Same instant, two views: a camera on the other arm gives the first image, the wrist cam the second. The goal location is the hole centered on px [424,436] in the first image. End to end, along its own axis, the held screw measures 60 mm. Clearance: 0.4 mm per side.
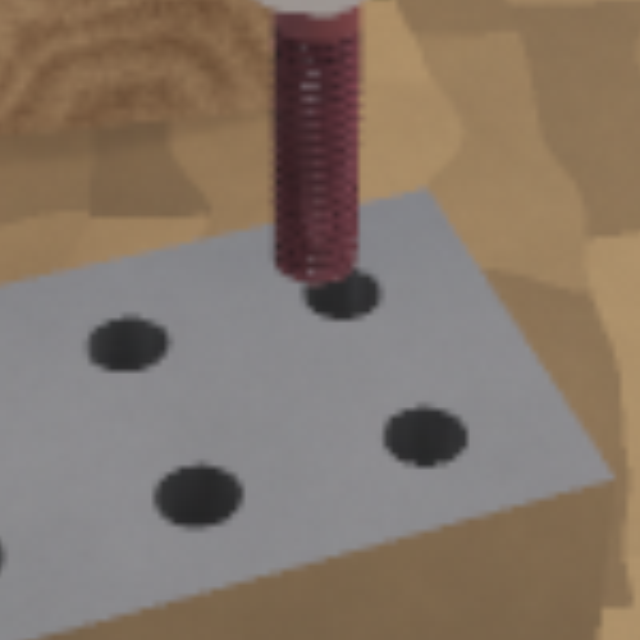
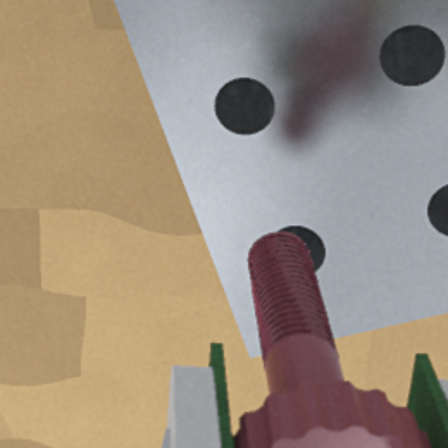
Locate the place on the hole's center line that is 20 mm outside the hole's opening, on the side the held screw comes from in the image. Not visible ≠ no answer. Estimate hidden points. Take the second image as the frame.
(291, 303)
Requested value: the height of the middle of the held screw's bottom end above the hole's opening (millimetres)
30.0 mm
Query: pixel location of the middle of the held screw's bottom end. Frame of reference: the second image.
(278, 258)
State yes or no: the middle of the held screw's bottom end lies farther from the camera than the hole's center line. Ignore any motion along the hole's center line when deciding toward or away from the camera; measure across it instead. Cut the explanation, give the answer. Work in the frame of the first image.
No
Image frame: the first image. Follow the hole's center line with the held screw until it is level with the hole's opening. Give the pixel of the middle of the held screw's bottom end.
(318, 449)
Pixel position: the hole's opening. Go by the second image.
(296, 252)
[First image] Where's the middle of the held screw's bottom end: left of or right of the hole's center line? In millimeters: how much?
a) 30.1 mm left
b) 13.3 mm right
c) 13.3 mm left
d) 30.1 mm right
c
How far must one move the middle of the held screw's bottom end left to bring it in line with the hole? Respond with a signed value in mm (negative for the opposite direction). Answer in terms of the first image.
-13.3
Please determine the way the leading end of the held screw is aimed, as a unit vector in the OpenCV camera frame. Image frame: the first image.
[-0.05, 0.82, 0.57]
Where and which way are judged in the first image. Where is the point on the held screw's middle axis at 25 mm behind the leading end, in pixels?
(316, 67)
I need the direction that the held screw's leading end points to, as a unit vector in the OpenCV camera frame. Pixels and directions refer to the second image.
[0.04, -0.39, 0.92]
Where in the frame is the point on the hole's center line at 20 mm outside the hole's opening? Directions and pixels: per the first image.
(427, 315)
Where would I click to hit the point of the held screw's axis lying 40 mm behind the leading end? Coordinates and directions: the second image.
(311, 409)
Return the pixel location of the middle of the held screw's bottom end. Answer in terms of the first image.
(315, 263)
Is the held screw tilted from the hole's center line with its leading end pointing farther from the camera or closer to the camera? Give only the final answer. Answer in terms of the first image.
Closer
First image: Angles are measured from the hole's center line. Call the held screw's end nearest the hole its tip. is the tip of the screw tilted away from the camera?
no
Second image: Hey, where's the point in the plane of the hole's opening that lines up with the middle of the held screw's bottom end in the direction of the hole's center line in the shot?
(286, 184)
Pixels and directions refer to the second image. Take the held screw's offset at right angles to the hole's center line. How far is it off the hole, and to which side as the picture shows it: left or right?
2.8 mm to the left
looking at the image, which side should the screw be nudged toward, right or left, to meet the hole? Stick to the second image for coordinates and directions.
right
